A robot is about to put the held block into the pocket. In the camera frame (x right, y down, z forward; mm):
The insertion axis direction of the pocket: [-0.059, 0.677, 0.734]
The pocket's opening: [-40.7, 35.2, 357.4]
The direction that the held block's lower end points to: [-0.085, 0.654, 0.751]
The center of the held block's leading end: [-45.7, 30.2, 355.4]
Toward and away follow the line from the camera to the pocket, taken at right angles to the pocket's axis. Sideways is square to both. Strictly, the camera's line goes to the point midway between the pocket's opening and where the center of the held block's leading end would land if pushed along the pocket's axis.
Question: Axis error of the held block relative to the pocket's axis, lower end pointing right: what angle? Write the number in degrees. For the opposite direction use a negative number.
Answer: -1
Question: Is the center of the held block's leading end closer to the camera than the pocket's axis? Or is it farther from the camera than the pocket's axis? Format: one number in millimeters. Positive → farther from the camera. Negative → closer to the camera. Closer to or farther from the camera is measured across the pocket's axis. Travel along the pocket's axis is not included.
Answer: 2.9
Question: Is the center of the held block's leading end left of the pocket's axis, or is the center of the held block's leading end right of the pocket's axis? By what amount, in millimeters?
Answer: left, 5.0 mm
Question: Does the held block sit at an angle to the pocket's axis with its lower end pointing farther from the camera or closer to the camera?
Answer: farther
